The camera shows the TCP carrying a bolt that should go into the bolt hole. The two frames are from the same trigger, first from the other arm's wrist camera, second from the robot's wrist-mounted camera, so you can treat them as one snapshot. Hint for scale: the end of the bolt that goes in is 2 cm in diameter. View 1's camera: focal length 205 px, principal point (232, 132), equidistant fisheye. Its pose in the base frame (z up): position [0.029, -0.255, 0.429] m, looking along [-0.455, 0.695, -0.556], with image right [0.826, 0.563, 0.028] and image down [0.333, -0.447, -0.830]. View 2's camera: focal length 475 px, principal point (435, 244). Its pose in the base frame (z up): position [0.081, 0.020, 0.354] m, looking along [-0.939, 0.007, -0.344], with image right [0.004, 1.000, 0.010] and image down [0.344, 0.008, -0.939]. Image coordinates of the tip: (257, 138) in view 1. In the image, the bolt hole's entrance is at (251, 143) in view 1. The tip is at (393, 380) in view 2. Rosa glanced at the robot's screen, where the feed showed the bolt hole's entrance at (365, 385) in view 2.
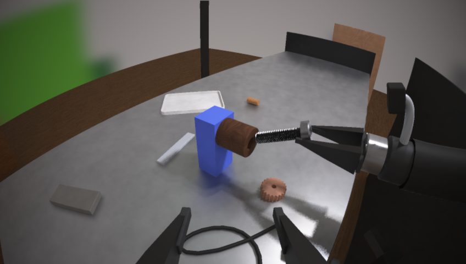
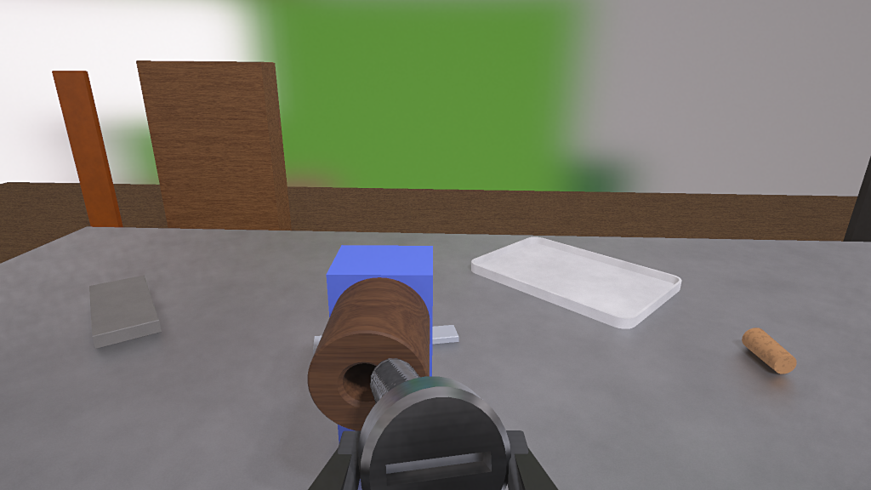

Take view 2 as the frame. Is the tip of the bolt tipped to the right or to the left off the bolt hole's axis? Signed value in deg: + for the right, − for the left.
-8
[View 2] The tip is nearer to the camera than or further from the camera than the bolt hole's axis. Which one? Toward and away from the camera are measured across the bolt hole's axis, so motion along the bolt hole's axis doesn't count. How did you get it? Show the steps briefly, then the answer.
View 2: tip at (393, 380), bolt hole at (365, 385)
View 1: tip at (257, 138), bolt hole at (251, 143)
Let g be the gap along the axis, d the offset away from view 2's camera, and s the offset to the right in view 2
s ≈ 11.6 mm
In view 2 it looks -4.1 mm out along the axis: 0.61 g + 0.79 d - 0.03 s = -4.1
In view 1 it looks 6.0 mm out along the axis: 0.93 g + 0.18 d + 0.31 s = 6.0
Solving: g = 4.1 mm, d = -7.9 mm
So: nearer
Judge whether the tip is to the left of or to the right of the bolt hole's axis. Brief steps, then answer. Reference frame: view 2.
Tip at (393, 380), bolt hole at (365, 385)
Gap along the axis ≈ 4.1 mm
Pushed straight in, it lands at (393, 374)
Its miss has a component of 26.4 px to the right
Scale that way ≈ 2.28 px/mm
Offset = 26.4 / 2.28 = 11.6 mm
So: right
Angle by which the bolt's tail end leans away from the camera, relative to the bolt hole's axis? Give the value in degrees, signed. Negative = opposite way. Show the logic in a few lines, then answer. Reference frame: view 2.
Tip at (393, 380)
50 mm back along its center line: (411, 416)
If it were straight, that would be at (380, 473)
The difference has a component of 50.0 px nearer to the camera
At about 2.42 px/mm, that's 50.0 / 2.42 = 20.7 mm
Its tail end leans asin(20.7 / 50) = 24° that way, so its tip points further from the camera
So: -24
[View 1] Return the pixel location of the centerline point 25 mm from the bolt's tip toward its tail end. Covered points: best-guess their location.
(271, 136)
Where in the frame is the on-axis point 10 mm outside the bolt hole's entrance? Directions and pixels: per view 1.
(256, 145)
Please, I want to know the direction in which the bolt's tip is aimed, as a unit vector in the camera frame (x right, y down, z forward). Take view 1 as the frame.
[-0.87, 0.11, 0.48]
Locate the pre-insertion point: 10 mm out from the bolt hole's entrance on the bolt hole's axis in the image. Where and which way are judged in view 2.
(361, 400)
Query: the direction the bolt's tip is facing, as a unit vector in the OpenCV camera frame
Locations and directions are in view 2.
[-0.21, 0.05, 0.98]
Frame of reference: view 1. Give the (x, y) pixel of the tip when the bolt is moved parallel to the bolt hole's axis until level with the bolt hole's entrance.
(255, 137)
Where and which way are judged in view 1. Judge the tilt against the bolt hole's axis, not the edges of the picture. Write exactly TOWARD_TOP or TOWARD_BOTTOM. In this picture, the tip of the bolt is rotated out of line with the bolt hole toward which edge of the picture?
TOWARD_BOTTOM
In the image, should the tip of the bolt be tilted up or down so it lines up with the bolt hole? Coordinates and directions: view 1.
up
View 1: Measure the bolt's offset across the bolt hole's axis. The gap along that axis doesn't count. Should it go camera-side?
Yes.
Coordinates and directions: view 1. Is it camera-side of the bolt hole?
No.
